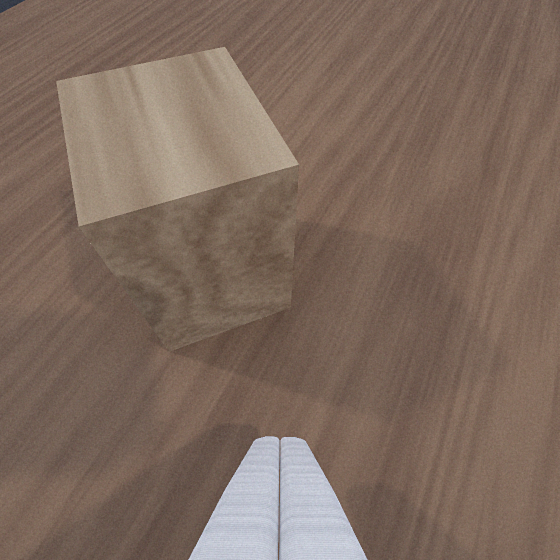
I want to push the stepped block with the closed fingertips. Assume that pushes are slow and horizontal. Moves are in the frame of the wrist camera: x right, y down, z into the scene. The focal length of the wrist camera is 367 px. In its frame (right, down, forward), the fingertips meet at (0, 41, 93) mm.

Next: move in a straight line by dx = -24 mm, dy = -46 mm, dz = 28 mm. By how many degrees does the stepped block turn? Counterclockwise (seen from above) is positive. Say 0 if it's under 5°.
0

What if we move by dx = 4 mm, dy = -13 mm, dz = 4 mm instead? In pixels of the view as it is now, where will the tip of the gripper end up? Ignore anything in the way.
(295, 386)

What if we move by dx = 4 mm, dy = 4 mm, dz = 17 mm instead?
(291, 431)

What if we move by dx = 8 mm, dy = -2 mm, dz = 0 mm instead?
(311, 436)
